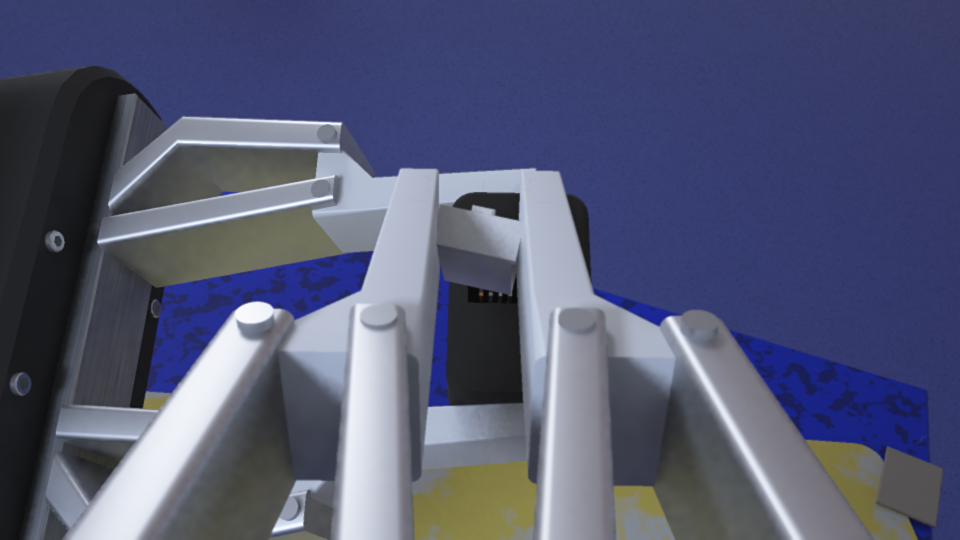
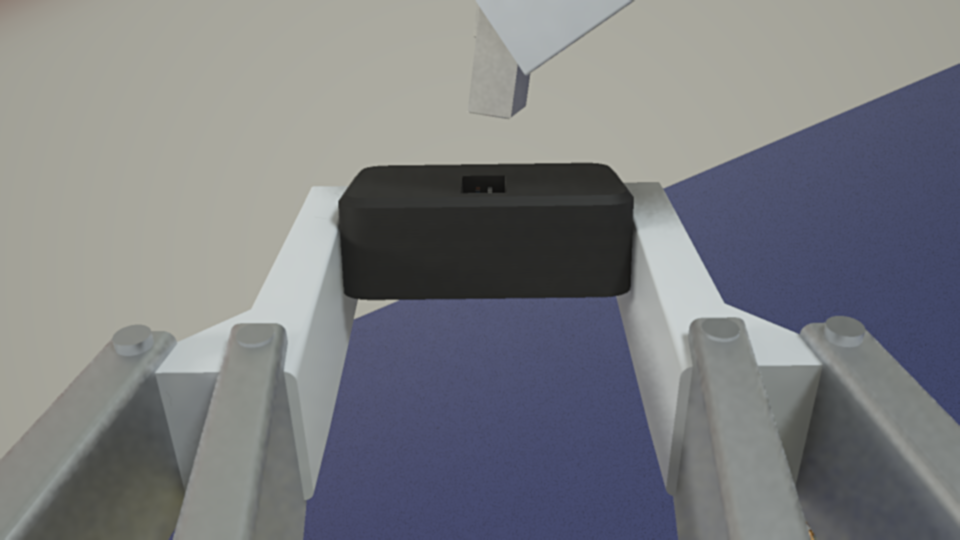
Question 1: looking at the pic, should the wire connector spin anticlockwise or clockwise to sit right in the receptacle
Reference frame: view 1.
anticlockwise
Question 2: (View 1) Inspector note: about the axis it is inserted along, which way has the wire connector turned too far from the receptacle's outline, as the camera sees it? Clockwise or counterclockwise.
clockwise
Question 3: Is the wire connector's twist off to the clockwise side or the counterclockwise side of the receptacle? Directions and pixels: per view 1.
clockwise
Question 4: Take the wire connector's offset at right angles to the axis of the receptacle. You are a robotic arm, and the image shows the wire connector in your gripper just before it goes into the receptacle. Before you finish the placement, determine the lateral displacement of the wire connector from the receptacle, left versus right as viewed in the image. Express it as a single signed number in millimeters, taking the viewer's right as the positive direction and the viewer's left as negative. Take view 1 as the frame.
-4 mm
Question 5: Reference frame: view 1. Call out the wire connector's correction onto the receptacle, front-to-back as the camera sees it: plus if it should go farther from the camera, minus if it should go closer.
+2 mm
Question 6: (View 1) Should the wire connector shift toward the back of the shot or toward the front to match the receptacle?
Toward the back
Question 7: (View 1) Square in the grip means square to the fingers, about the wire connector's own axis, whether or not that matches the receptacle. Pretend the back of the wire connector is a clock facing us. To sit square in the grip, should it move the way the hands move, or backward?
It should move backward, 12°.
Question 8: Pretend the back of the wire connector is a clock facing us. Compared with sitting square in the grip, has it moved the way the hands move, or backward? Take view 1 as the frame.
It has moved the way the hands move, 12°.
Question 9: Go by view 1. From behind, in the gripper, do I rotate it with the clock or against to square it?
against
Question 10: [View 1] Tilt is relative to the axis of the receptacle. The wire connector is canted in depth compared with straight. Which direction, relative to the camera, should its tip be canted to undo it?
Toward the camera
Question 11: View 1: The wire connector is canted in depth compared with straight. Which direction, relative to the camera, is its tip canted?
Away from the camera
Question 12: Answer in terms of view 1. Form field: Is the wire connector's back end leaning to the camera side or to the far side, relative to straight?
The back end leans 8° to the camera side.
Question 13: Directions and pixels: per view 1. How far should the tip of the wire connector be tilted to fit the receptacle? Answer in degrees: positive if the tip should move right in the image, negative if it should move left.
-2°
